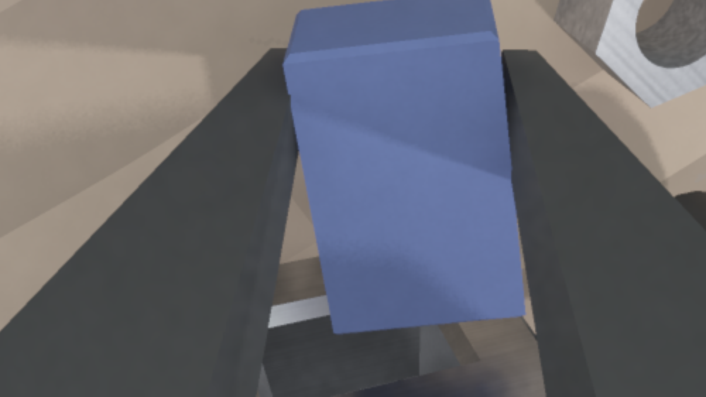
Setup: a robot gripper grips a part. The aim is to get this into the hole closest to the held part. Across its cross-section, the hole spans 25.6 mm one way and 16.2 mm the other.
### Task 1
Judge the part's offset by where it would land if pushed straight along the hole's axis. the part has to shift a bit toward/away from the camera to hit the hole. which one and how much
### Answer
away, 1.6 mm
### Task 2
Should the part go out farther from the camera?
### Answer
Yes
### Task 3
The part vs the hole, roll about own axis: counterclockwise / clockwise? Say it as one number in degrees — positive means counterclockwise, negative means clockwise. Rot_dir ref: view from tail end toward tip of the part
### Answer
-19.3
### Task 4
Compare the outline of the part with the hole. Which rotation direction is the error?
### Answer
Clockwise
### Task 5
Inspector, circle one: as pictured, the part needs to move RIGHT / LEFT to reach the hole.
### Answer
Left
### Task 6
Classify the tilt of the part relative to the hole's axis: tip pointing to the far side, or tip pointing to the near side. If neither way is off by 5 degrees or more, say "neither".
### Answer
neither
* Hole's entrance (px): x=354, y=336
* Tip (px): x=428, y=292
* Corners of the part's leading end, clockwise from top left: x=347, y=269, x=508, y=253, x=519, y=316, x=341, y=333
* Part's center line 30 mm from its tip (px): x=400, y=93
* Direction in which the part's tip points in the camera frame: [0.13, 0.92, 0.38]
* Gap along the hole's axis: 8.8 mm
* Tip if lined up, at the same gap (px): x=353, y=284
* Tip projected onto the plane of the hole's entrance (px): x=427, y=344
